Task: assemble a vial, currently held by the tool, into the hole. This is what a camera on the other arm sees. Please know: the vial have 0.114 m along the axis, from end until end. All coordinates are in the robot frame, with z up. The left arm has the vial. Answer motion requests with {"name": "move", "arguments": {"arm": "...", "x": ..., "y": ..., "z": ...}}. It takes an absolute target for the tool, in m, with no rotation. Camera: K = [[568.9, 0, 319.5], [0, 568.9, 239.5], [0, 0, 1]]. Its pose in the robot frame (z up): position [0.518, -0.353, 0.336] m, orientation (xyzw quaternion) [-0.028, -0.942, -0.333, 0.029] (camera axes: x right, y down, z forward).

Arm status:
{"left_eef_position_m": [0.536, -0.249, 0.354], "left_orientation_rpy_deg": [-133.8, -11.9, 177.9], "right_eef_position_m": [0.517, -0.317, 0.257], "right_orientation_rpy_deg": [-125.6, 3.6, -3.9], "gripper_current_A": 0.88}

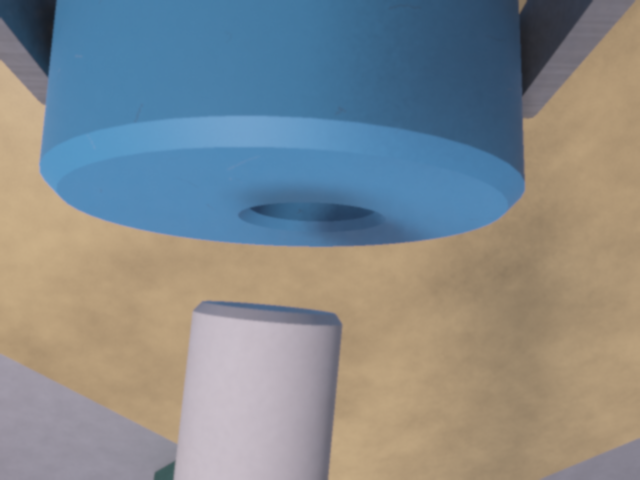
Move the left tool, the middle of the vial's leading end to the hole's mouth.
{"name": "move", "arguments": {"arm": "left", "x": 0.530, "y": -0.245, "z": 0.333}}
